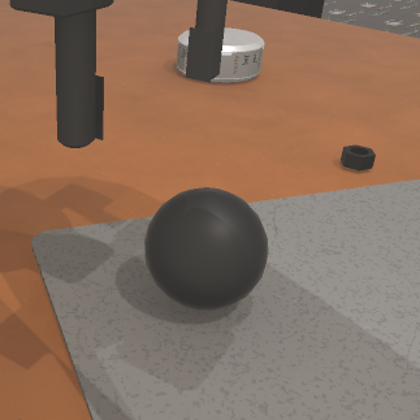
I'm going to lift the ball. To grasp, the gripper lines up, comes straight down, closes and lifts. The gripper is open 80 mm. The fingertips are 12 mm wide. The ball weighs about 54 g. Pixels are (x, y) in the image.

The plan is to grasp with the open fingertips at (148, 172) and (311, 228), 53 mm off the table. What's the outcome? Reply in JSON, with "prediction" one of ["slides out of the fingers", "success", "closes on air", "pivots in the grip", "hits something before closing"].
{"prediction": "slides out of the fingers"}
